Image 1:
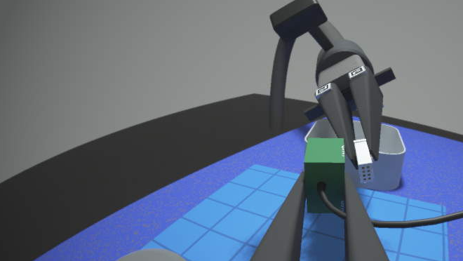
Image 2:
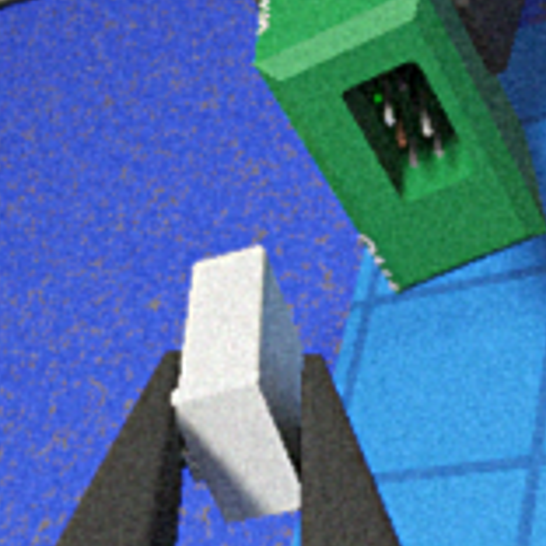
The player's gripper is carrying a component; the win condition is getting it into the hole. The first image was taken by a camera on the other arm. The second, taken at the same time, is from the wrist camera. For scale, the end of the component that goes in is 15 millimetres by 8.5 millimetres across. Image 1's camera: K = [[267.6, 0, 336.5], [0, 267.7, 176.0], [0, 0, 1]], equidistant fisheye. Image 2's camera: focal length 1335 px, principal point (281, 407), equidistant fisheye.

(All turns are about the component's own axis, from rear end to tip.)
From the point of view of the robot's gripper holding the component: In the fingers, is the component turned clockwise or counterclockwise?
counterclockwise
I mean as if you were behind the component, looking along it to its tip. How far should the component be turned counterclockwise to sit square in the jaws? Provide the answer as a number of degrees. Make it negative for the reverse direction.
-19.1
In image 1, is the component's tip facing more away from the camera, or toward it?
toward
